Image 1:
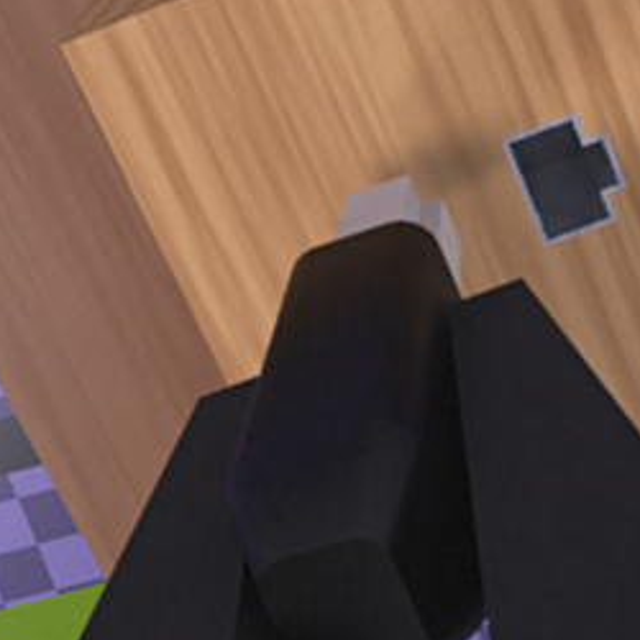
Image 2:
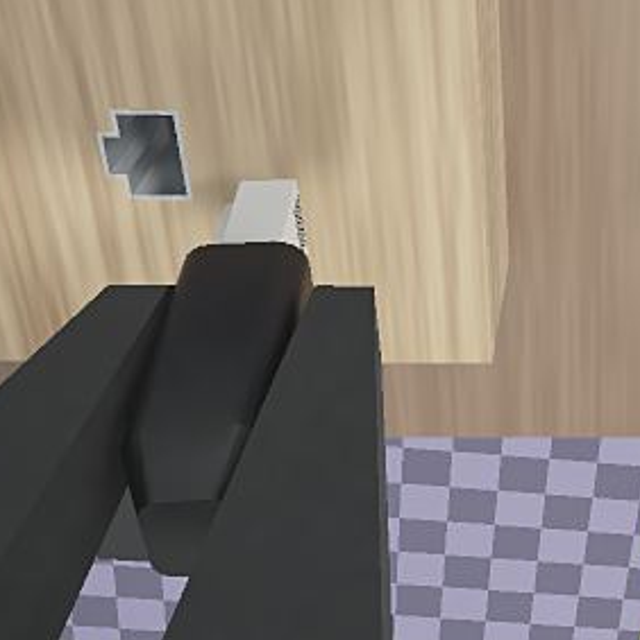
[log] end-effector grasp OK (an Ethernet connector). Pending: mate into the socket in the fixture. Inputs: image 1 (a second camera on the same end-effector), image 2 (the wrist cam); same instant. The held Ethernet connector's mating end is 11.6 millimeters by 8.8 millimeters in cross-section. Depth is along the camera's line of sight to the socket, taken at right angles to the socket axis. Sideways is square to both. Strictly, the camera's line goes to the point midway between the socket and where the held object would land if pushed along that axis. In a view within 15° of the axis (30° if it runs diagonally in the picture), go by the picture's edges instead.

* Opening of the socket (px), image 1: (559, 180)
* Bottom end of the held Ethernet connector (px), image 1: (399, 235)
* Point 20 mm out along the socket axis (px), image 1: (600, 285)
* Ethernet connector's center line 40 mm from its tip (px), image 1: (360, 519)
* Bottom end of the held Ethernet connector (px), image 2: (275, 216)
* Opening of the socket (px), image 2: (152, 155)
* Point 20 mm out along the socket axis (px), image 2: (91, 245)
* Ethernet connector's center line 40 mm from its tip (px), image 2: (210, 466)
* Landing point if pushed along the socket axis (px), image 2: (289, 186)
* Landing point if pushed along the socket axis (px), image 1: (396, 201)
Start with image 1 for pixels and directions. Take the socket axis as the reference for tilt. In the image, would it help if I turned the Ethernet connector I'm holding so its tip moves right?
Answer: No
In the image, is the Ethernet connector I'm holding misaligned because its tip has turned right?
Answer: Yes
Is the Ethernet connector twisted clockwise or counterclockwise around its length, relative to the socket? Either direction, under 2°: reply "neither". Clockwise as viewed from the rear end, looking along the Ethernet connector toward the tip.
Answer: neither
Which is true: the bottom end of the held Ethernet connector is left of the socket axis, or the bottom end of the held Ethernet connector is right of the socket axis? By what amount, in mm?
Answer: Left, 17 mm
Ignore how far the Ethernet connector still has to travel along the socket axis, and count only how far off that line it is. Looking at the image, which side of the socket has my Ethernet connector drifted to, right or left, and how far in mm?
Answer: Left, 17 mm
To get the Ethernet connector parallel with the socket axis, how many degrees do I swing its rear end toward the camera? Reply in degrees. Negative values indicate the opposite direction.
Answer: -4
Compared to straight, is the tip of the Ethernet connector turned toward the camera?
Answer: No
